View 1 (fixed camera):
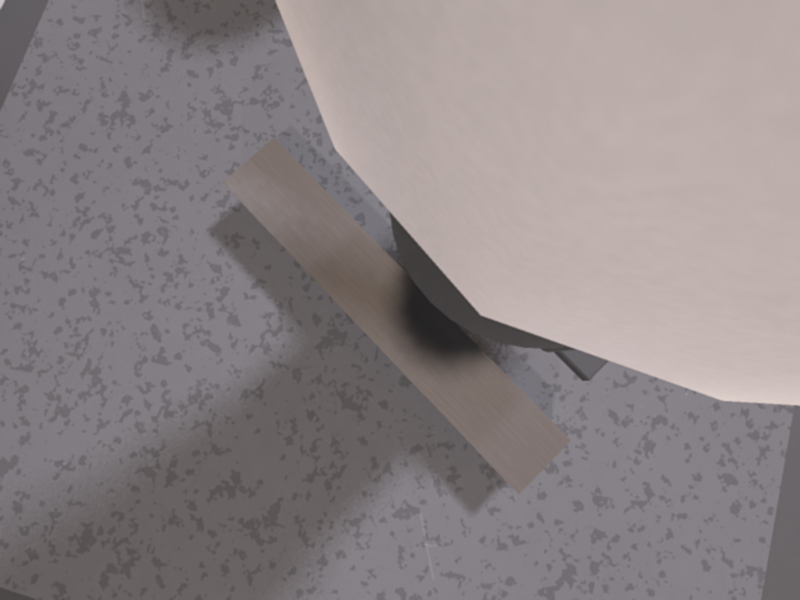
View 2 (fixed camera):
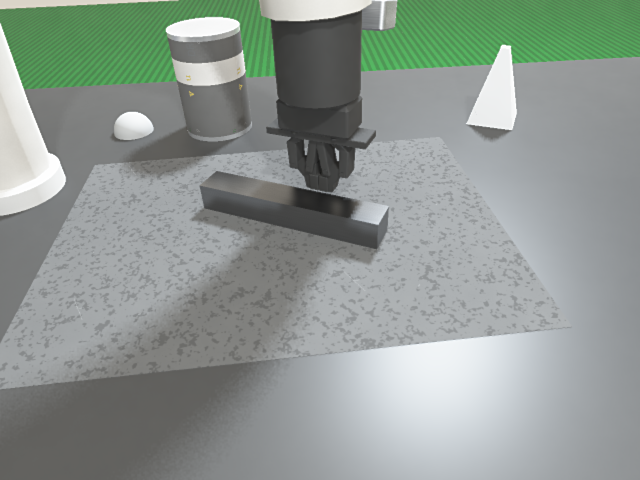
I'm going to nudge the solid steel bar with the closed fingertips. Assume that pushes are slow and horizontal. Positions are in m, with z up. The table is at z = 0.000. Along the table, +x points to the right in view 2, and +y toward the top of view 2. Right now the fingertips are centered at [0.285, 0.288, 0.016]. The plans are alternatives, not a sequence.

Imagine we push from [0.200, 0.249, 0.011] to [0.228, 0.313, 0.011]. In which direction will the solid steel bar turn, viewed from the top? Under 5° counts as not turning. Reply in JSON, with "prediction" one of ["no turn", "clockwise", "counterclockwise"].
{"prediction": "clockwise"}

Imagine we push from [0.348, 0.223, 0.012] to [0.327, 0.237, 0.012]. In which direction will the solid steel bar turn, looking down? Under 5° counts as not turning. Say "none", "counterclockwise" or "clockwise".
none

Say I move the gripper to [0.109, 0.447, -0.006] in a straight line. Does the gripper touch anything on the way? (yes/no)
yes

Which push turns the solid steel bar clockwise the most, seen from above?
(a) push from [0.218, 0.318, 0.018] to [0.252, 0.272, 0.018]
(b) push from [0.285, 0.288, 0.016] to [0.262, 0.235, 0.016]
(b)

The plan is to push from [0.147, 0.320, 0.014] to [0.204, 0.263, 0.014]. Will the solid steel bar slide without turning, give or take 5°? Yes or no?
No

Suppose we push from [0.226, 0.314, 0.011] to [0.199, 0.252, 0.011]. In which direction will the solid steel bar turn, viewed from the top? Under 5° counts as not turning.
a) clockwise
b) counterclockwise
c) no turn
b

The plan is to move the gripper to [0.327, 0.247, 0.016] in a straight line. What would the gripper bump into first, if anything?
The solid steel bar

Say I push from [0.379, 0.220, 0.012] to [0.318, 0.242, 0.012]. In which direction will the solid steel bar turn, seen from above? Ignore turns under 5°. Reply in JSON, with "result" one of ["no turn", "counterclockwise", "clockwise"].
{"result": "no turn"}

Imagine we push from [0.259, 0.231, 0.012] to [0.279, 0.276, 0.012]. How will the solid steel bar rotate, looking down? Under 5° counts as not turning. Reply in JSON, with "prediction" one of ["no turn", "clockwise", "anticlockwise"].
{"prediction": "anticlockwise"}

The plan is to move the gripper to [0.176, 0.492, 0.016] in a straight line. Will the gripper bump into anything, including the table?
Yes.
